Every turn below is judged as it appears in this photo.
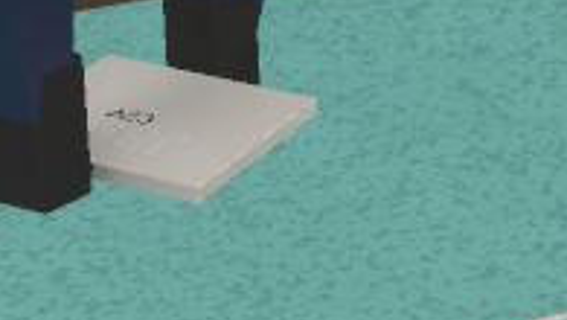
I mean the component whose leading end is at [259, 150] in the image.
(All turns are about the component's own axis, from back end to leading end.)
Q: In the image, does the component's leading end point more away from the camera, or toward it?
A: toward
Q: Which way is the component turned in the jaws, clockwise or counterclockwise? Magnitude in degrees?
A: 9 degrees counterclockwise
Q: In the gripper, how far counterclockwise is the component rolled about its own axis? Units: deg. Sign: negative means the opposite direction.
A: 9
